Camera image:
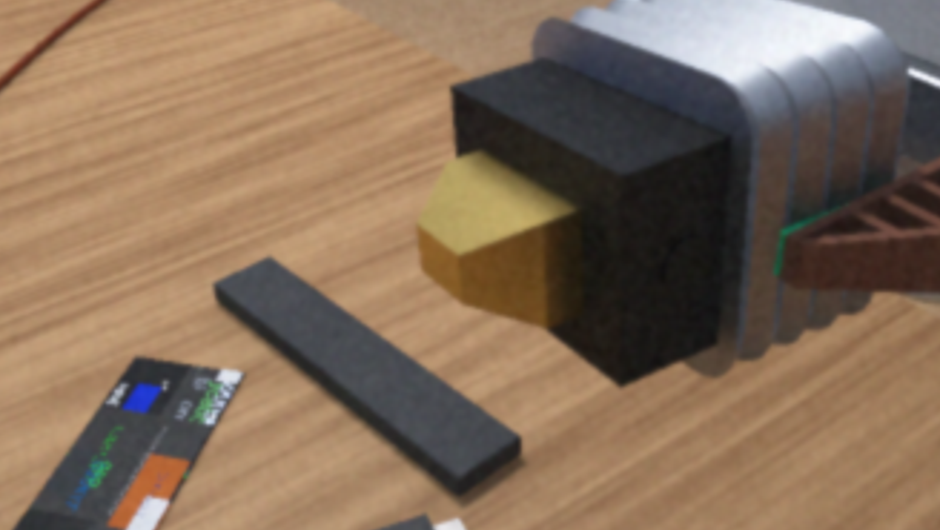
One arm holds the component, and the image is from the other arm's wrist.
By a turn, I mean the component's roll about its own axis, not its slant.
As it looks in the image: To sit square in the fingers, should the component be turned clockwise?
Yes
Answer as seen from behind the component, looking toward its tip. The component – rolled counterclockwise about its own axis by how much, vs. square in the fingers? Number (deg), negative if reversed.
-5
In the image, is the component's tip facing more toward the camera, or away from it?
Toward
